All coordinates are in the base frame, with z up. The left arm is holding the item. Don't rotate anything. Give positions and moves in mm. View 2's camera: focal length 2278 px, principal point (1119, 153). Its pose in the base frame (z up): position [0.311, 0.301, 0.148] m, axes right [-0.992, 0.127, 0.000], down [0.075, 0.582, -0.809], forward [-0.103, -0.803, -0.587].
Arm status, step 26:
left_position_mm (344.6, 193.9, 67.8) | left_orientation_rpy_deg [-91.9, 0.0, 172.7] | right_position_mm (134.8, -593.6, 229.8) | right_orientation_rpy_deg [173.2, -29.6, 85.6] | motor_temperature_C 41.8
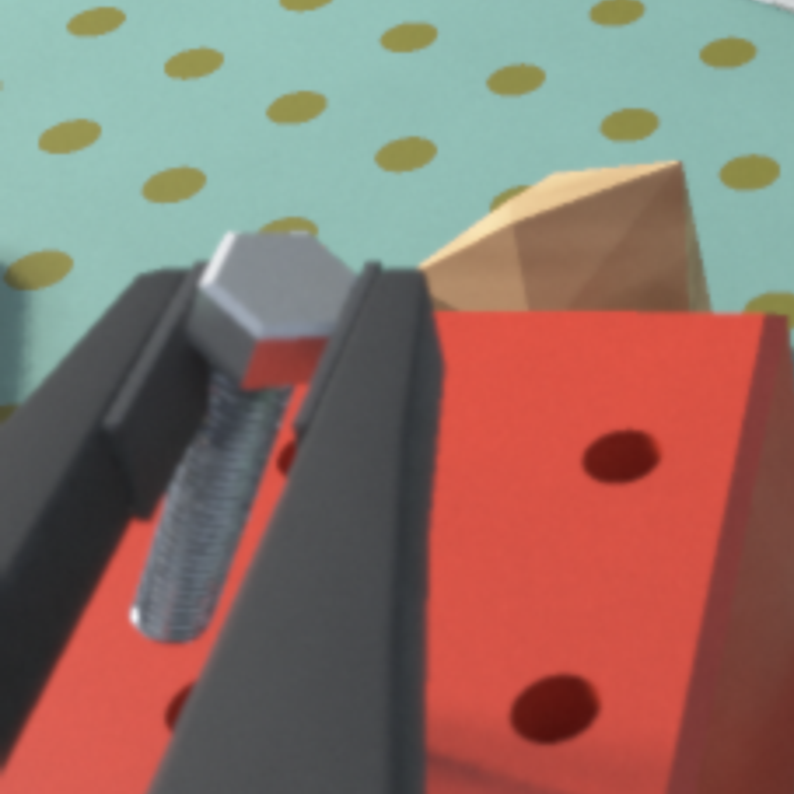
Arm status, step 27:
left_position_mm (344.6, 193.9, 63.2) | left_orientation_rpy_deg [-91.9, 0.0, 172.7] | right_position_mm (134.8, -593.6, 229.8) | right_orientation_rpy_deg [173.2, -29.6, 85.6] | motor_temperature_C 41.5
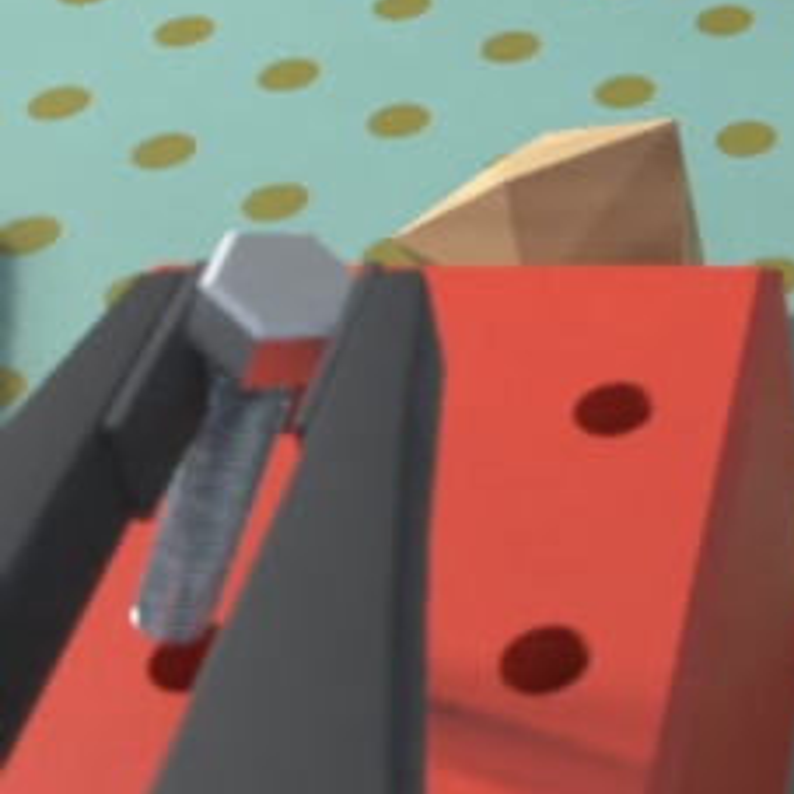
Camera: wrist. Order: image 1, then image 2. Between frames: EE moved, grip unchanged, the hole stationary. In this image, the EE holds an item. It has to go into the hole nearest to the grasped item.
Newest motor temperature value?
41.5 C

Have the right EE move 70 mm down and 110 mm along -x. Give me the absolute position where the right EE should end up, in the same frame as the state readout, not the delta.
(24.8, -593.6, 159.8)
